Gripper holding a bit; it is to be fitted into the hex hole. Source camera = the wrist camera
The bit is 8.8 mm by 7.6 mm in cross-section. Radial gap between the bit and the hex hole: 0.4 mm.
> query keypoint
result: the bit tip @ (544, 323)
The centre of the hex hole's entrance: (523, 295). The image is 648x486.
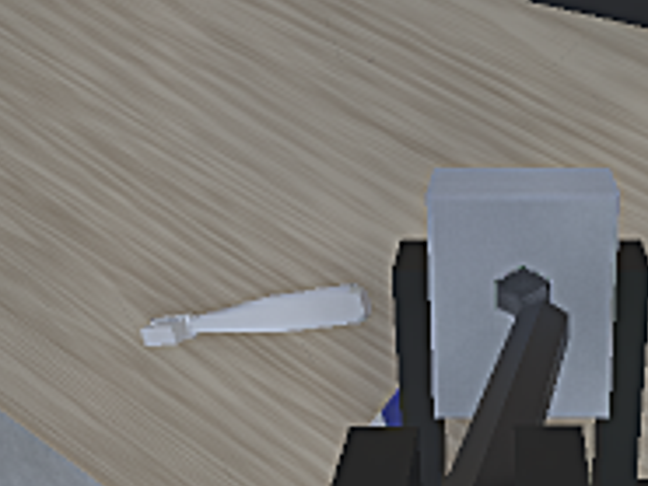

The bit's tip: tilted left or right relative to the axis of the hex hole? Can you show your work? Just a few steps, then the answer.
Tip at (544, 323)
30 mm back along its center line: (507, 427)
If it were straight, that would be at (552, 429)
The difference has a component of 45.1 px left
At about 8.31 px/mm, that's 45.1 / 8.31 = 5.4 mm
Its back end leans asin(5.4 / 30) = 10° that way, so its tip points right
=> Right
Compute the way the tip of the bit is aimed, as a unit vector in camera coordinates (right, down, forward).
[0.19, -0.37, 0.91]
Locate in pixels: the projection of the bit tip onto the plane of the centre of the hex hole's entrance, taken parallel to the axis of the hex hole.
(541, 295)
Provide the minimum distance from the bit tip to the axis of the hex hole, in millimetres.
2.9
